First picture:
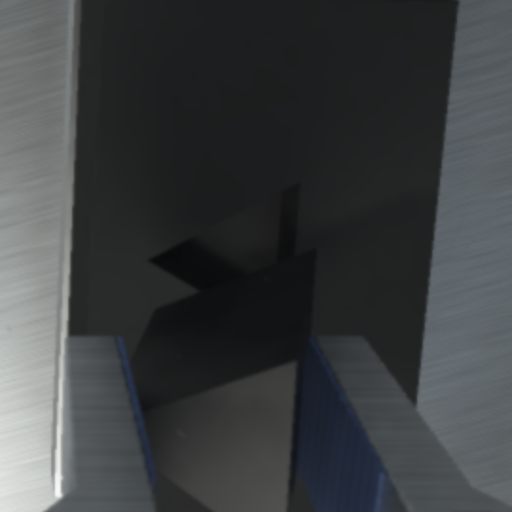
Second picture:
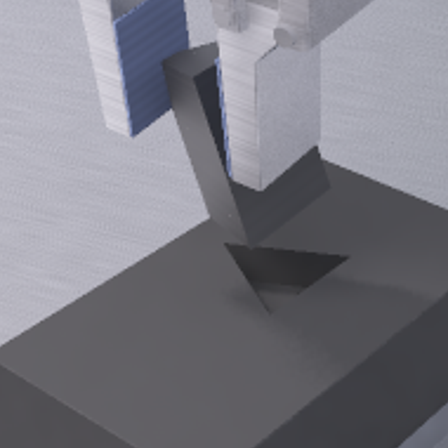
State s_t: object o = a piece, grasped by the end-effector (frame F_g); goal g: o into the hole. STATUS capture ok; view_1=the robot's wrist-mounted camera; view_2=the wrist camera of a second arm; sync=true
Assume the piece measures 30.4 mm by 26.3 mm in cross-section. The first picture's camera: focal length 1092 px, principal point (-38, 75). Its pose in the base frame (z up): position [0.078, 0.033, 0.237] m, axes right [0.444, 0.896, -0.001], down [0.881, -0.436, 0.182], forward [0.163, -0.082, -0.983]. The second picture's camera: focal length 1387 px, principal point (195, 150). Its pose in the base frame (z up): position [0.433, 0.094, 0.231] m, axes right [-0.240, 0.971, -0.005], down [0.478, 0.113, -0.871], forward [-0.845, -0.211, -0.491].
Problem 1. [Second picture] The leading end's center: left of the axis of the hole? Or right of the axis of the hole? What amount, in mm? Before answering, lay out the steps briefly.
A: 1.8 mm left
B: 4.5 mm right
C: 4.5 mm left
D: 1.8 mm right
Leading end at (263, 217), hole at (281, 270)
Gap along the axis ≈ 16.5 mm
Pushed straight in, it lands at (262, 276)
Its miss has a component of 18.9 px left
Scale that way ≈ 4.24 px/mm
Offset = 18.9 / 4.24 = 4.5 mm
Answer: C
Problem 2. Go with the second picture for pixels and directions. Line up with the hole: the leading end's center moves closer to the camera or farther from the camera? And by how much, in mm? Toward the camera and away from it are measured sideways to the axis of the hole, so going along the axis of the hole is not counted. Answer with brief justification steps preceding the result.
The second picture: leading end at (263, 217), hole at (281, 270)
The first picture: leading end at (257, 324), hole at (244, 262)
Let g be the gap along the axis, d the offset away from the second picture's camera, and s the offset to the right in the second picture
s ≈ -4.5 mm
In the second picture it looks 12.0 mm out along the axis: 0.83 g + 0.56 d = 12.0
In the first picture it looks 9.5 mm out along the axis: 0.42 g - 0.91 d = 9.5
Solving: g = 16.4 mm, d = -2.9 mm
Answer: Farther, 2.9 mm
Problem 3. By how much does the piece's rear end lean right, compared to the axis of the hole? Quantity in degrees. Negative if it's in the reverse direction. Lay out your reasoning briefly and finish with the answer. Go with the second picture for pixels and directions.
Leading end at (263, 217)
30 mm back along its center line: (223, 97)
If it were straight, that would be at (266, 101)
The difference has a component of 43.3 px left
At about 4.53 px/mm, that's 43.3 / 4.53 = 9.6 mm
Its rear end leans asin(9.6 / 30) = 19° that way, so its leading end points right
Answer: -19
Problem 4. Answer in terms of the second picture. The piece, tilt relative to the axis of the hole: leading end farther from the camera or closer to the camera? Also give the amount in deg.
Closer, 10 degrees
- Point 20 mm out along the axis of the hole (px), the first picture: (275, 304)
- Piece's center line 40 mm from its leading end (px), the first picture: (224, 448)
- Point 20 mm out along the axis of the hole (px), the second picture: (283, 198)
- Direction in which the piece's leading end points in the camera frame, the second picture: [0.31, 0.90, 0.29]
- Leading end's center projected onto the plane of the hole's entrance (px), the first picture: (233, 288)
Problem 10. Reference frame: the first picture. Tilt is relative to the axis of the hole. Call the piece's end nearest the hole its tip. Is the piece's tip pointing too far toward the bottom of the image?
No
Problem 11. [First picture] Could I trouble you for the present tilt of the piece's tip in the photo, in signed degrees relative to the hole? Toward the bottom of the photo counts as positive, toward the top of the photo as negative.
-3°
